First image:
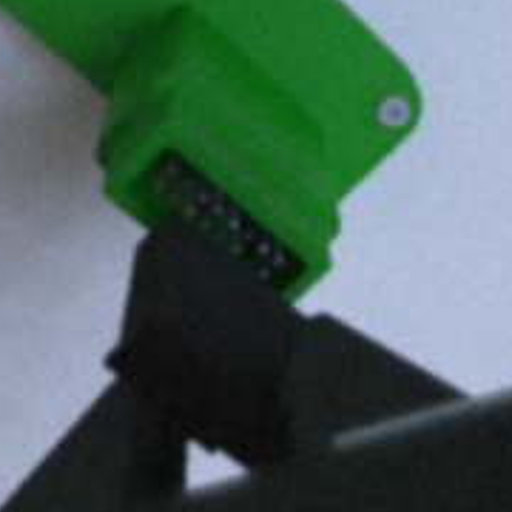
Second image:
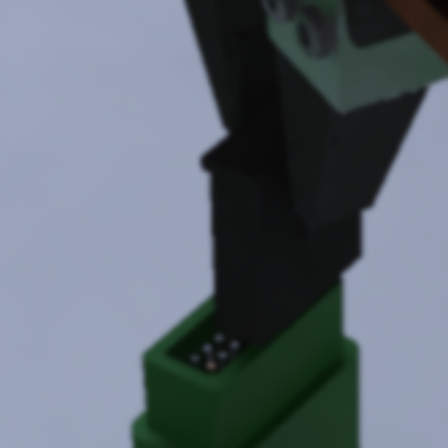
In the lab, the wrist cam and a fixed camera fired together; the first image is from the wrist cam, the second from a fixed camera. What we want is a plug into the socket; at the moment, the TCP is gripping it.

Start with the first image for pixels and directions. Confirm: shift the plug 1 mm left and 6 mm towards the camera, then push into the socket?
Yes. It's already straight, so go ahead.
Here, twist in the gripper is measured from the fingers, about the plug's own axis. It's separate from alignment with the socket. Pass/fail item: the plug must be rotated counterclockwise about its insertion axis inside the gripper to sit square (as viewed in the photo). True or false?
False
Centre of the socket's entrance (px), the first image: [219, 229]
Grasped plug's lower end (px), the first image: [224, 284]
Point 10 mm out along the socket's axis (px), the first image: [218, 266]
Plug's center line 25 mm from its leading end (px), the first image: [221, 400]
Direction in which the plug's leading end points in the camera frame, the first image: [0.01, -0.54, 0.84]
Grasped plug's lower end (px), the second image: [290, 291]
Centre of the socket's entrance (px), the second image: [244, 316]
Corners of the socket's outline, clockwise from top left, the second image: [161, 354], [272, 258], [324, 280], [213, 378]
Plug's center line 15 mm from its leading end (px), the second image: [288, 196]
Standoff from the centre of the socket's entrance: 3 mm
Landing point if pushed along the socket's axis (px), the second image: [290, 309]
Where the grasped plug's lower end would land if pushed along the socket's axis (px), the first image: [224, 273]
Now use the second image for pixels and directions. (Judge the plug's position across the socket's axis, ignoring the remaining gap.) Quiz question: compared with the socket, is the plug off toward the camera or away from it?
Away from it
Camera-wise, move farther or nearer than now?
Nearer
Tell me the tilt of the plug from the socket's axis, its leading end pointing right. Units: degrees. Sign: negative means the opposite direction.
-1
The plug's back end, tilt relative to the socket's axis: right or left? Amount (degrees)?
Right, 1 degree
